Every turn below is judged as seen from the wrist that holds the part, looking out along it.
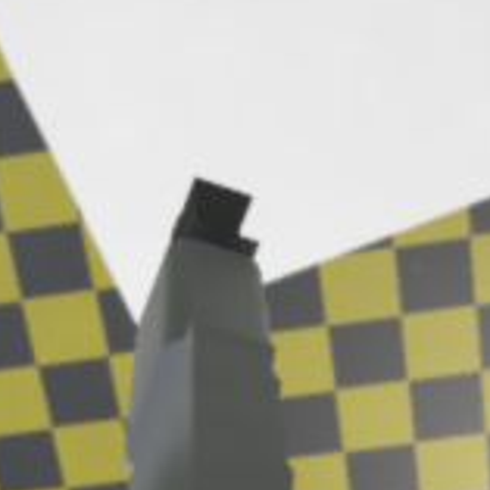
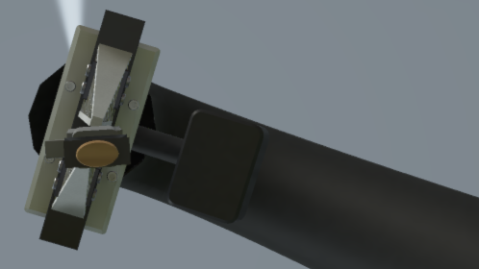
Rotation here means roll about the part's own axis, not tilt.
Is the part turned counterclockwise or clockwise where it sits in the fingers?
Clockwise
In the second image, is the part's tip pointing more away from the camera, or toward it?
Toward
